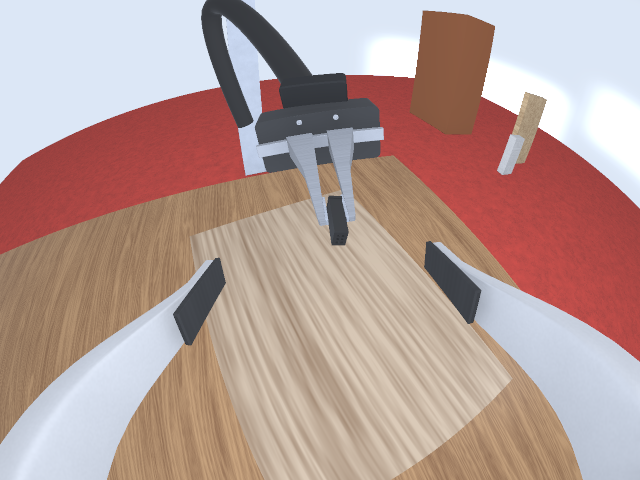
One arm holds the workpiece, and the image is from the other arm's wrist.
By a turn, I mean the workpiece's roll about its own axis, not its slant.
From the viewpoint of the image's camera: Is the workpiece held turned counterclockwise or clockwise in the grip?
Clockwise
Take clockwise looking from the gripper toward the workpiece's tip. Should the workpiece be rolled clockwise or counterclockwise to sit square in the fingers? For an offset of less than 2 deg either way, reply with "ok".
Clockwise
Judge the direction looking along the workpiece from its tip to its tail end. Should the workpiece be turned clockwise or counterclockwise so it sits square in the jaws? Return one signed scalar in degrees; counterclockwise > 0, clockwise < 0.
14
